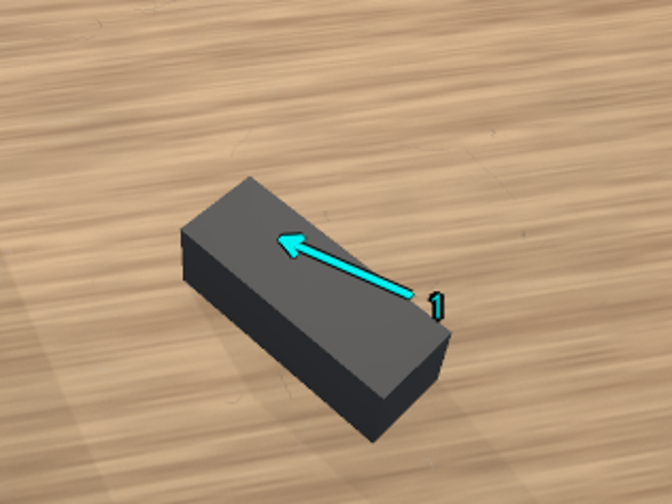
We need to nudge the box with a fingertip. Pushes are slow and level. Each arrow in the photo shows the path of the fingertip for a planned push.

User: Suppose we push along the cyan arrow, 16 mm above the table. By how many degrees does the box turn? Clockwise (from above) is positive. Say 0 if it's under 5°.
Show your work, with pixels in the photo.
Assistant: The push goes from (409, 294) to (282, 239).
In the photo, it goes mostly left.
The center of mass is at (309, 304).
The push's line passes above the center of mass.
Pushing left, above the center of mass, turns it counterclockwise.
Answer: -9
